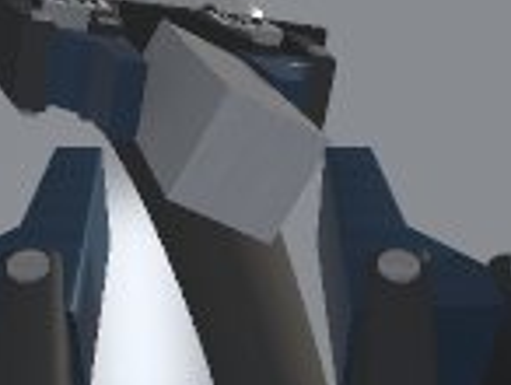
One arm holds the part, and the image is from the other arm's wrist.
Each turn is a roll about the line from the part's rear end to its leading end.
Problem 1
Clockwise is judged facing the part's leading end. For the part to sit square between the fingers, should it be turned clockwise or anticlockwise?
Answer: Anticlockwise
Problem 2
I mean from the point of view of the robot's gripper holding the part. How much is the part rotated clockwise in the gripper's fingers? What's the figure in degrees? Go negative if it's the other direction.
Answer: -20
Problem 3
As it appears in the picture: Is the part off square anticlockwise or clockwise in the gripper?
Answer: Clockwise
